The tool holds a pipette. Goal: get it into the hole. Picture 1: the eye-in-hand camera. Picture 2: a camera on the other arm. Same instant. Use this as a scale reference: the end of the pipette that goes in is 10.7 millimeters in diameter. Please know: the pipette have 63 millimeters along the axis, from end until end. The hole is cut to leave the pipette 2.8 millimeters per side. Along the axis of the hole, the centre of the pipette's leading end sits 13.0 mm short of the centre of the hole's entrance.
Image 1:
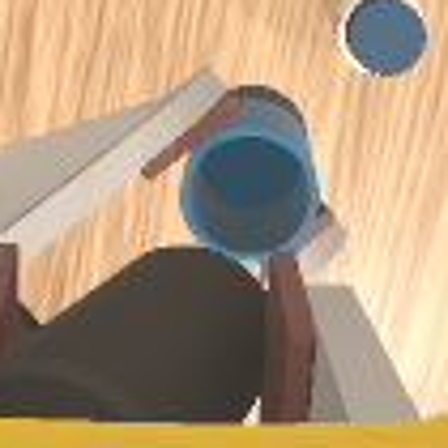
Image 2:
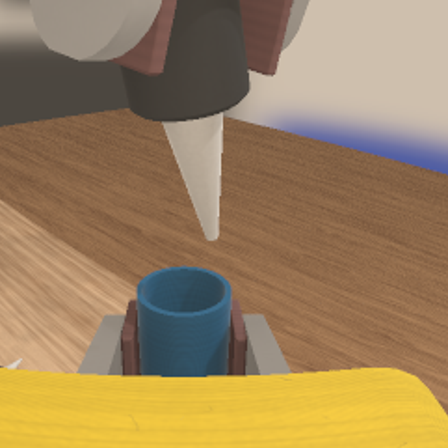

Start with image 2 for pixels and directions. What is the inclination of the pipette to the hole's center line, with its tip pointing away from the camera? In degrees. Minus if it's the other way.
10
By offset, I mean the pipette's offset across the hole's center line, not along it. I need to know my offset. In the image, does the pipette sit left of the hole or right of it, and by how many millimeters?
Right of it, 5.1 mm
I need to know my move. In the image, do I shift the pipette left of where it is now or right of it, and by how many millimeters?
Left of it, 5.1 mm
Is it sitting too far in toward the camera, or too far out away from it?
Too far in toward the camera
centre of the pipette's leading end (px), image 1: (251, 267)
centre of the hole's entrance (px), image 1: (249, 196)
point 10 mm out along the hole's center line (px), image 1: (248, 214)
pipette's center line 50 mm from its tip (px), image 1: (109, 416)
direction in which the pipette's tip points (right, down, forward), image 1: [0.31, 0.01, 0.95]
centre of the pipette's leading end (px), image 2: (212, 237)
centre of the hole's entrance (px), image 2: (184, 289)
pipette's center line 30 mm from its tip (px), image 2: (185, 75)
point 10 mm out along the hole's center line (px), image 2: (184, 243)
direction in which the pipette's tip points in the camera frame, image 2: [0.16, 0.88, 0.45]
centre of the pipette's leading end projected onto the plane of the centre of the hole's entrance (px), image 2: (210, 298)
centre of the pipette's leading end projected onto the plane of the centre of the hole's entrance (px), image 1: (252, 239)
